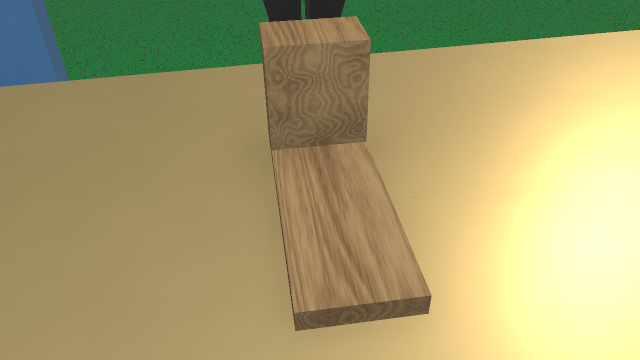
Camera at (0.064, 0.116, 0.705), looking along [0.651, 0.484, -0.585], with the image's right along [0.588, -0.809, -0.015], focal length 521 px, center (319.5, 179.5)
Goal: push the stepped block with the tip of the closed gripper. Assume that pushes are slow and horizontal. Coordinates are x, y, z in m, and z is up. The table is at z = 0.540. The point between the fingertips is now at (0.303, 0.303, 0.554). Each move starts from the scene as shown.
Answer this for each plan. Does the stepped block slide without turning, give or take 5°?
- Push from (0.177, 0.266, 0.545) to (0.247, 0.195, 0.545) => No.
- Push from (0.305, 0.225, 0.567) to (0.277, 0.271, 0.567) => No.
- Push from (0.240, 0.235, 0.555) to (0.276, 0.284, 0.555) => Yes.
